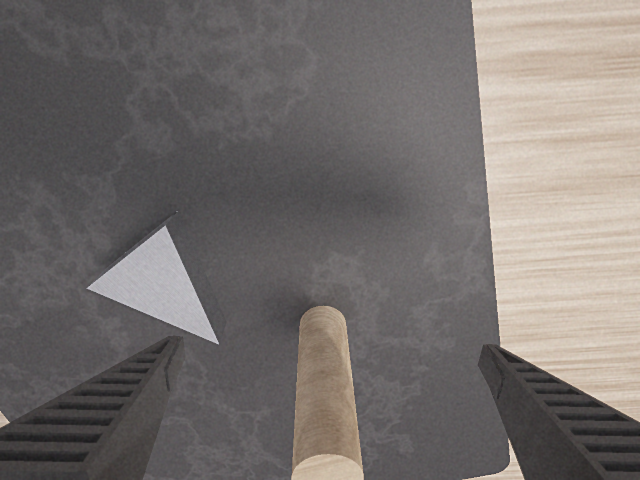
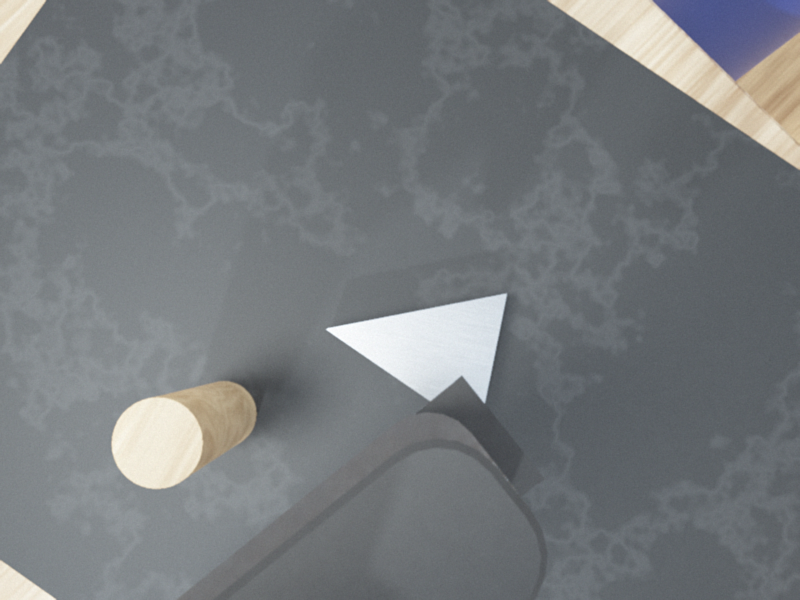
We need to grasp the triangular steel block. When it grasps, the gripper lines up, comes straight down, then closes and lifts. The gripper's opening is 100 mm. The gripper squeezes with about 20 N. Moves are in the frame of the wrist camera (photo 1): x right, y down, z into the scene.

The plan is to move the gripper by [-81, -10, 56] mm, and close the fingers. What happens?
The fingers miss it, and close on air.
